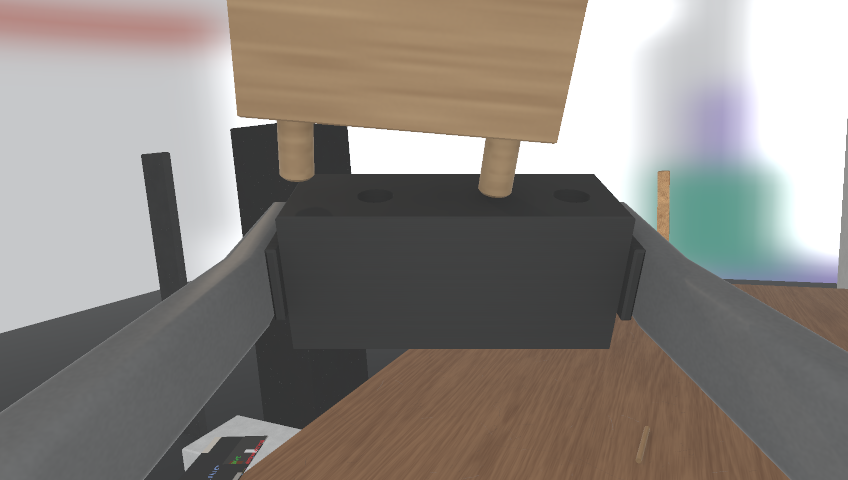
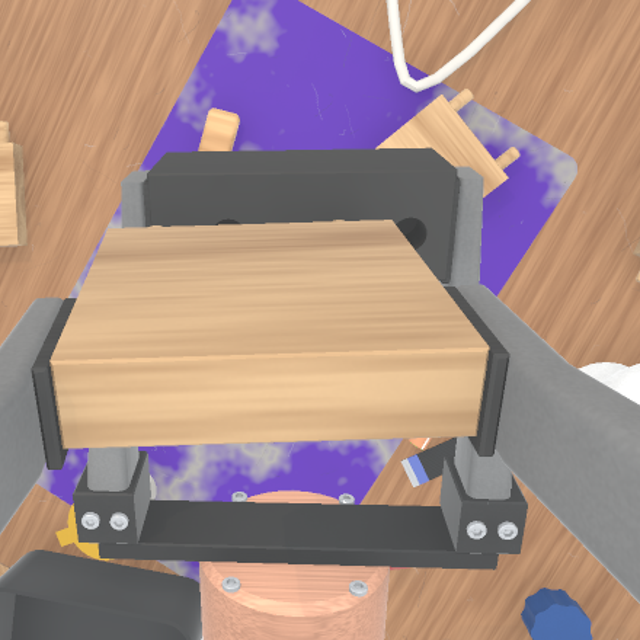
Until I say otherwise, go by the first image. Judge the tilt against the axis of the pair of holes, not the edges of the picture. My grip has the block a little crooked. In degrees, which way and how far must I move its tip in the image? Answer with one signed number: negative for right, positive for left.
-5°
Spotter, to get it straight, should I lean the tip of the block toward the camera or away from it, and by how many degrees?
Toward the camera, 2°
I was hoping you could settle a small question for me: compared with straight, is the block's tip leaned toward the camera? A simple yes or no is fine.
No
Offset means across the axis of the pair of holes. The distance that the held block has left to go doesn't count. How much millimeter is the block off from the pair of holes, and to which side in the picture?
15.8 mm to the left
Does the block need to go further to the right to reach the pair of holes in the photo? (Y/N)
Y
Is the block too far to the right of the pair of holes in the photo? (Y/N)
N
